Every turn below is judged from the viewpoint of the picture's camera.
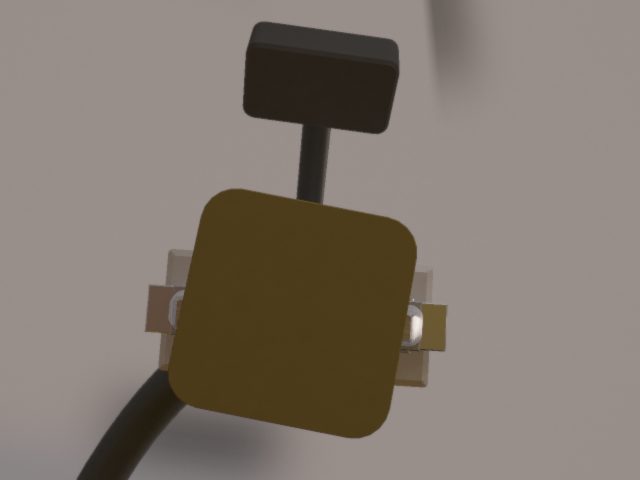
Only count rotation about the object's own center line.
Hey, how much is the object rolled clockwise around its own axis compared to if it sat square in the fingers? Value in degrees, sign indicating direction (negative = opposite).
7
